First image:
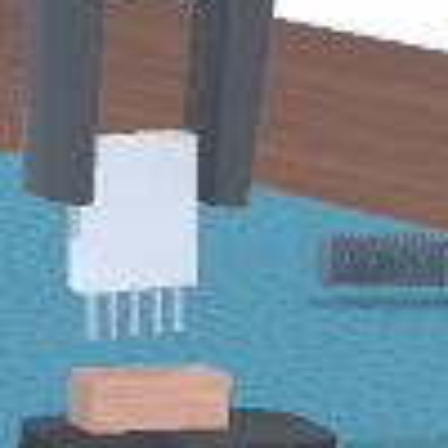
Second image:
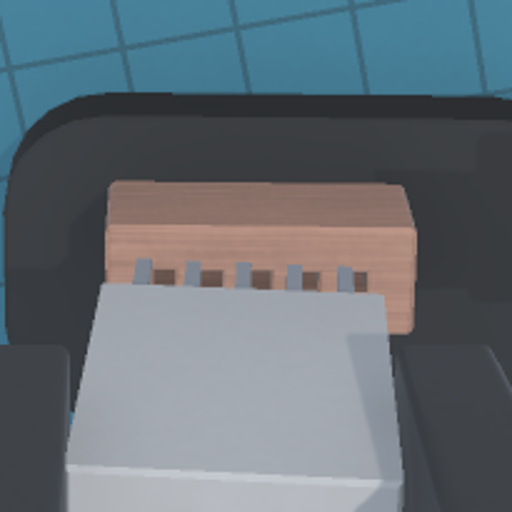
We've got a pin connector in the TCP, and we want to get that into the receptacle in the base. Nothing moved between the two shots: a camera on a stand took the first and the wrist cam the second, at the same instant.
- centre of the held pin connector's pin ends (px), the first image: (134, 335)
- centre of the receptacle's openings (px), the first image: (150, 370)
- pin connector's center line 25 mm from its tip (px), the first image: (132, 164)
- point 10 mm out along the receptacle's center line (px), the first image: (154, 302)
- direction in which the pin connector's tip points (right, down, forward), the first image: [0.01, 0.92, 0.39]
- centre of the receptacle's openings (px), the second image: (260, 282)
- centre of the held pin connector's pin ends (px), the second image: (244, 269)
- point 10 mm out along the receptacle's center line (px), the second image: (267, 351)
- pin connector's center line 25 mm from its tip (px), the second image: (233, 469)
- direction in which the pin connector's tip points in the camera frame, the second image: [0.09, -0.27, 0.96]
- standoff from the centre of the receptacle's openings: 4.6 mm
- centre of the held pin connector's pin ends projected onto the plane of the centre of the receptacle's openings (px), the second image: (241, 240)
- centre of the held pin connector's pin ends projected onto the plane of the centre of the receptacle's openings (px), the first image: (133, 366)
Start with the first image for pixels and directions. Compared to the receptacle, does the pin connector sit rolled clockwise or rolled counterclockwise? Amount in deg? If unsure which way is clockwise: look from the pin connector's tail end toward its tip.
0°
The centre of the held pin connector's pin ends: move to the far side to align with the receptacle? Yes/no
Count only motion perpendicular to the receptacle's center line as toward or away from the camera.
no
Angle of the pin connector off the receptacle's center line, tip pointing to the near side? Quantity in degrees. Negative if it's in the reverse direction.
-1
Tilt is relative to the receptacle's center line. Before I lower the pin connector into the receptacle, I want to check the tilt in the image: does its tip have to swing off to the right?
No
